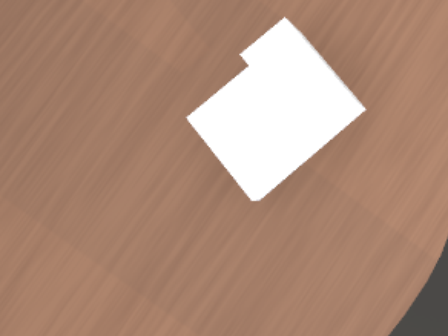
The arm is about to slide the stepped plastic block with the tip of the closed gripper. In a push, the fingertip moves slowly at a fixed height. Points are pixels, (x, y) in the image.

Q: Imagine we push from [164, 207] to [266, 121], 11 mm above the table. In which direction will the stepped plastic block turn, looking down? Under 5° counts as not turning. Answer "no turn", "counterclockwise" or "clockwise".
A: no turn
